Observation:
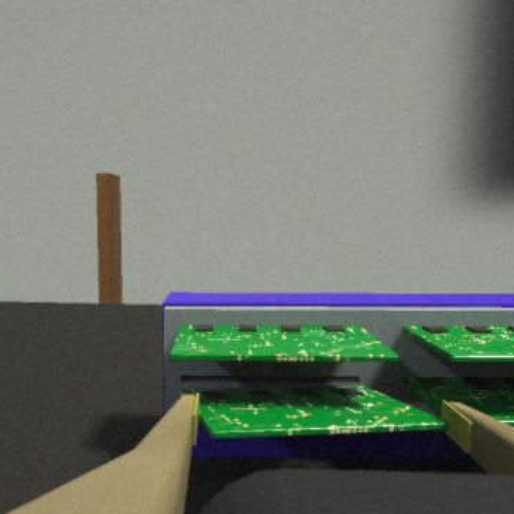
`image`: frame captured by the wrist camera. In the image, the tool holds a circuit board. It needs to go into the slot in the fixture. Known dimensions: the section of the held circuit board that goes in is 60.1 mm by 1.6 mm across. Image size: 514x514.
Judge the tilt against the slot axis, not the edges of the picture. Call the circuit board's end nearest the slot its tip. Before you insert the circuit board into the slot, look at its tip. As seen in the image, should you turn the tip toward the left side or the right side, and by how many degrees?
The right side, 13 degrees
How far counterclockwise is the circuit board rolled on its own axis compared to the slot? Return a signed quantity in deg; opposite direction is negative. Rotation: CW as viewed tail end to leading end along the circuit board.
-1
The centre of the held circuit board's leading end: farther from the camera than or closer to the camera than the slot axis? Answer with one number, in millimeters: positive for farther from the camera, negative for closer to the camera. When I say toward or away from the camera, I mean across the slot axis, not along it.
0
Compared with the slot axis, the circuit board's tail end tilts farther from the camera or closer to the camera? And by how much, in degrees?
1° closer
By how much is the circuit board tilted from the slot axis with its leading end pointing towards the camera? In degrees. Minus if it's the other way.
-1
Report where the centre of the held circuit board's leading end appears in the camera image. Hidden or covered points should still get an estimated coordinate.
x=272, y=389
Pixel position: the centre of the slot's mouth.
x=269, y=379
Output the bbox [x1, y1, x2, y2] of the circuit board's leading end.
[182, 384, 357, 393]
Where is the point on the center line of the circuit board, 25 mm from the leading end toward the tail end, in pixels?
x=299, y=406
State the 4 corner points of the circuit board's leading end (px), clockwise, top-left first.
x=182, y=388, x=357, y=384, x=357, y=389, x=182, y=393
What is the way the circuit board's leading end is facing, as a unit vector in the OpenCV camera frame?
[-0.21, -0.04, 0.98]
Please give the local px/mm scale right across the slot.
2.9
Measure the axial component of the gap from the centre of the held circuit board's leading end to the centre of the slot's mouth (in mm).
13
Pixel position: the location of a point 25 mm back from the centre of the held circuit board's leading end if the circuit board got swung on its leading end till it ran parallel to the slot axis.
x=280, y=413
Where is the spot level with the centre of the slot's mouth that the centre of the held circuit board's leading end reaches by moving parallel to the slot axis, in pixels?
x=269, y=378
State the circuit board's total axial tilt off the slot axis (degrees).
13
